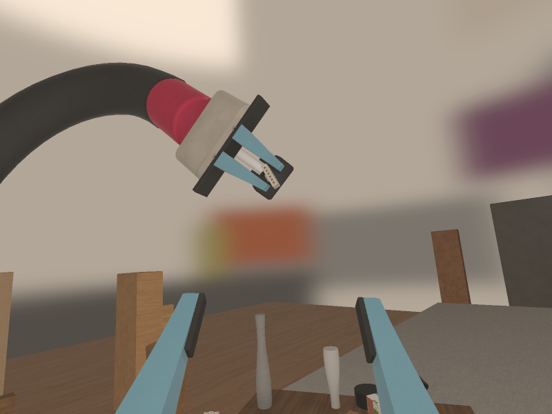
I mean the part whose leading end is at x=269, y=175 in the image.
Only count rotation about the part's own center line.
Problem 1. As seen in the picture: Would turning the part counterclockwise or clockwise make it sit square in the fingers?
Counterclockwise

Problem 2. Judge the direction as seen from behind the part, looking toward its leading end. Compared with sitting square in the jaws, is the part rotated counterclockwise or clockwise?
Counterclockwise
